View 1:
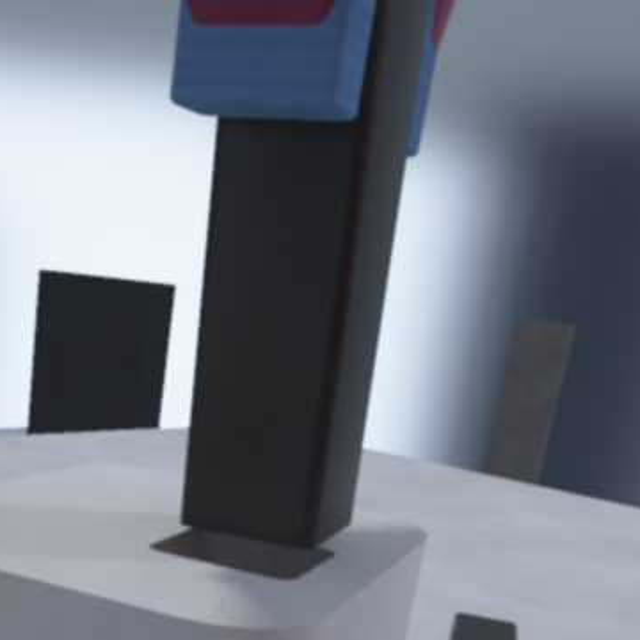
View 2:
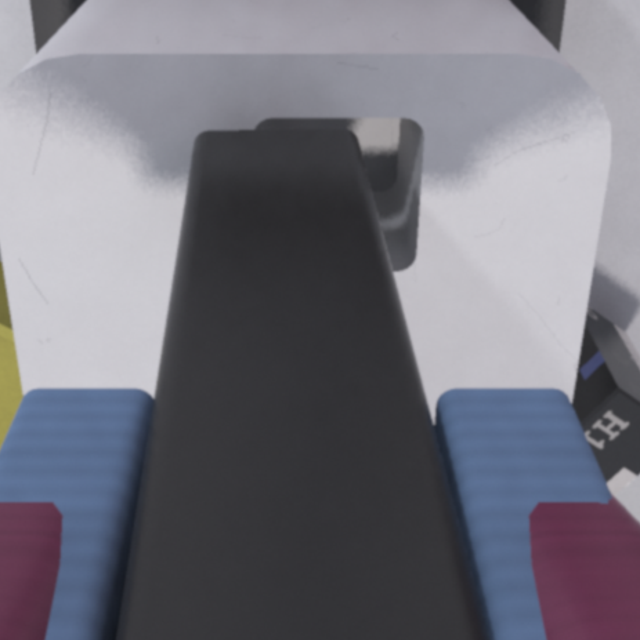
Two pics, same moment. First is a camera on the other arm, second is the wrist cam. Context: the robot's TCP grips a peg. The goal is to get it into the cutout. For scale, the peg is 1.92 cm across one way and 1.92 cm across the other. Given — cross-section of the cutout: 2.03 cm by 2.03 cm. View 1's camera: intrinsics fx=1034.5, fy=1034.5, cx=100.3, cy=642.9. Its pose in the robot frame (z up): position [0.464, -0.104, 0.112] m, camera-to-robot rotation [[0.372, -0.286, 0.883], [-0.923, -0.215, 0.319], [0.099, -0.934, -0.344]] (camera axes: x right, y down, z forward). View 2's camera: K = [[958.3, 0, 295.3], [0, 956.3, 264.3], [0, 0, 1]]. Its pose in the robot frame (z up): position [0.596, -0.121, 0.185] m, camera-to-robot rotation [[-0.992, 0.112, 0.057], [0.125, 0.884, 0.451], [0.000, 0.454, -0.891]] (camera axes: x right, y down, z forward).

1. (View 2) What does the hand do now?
Swing the peg's tail end 2° left, pivoting on its tip. Move the peg 0.7 cm right. Then slide it straight in.
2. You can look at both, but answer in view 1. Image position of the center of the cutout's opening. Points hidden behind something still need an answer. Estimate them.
(244, 549)
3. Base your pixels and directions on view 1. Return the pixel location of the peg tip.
(267, 523)
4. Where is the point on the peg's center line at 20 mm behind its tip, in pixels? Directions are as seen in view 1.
(285, 375)
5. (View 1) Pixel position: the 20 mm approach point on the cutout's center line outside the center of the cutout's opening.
(267, 398)
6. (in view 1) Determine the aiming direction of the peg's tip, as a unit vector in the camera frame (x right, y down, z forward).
[-0.06, 0.93, 0.36]
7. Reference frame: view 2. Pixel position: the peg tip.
(277, 205)
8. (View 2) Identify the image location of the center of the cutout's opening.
(336, 197)
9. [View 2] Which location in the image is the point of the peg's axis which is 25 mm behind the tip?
(282, 313)
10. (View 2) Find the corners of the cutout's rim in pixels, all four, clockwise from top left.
(251, 117), (425, 117), (415, 271), (255, 271)
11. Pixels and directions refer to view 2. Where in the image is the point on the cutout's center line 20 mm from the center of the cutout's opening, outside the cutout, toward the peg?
(344, 273)
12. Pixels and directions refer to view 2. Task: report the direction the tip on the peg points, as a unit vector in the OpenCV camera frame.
[-0.04, -0.47, 0.88]
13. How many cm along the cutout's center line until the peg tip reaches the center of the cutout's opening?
0.3 cm
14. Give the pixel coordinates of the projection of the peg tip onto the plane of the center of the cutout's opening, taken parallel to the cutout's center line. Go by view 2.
(277, 197)
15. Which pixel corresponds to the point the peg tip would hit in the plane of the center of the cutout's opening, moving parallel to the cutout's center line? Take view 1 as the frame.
(264, 540)
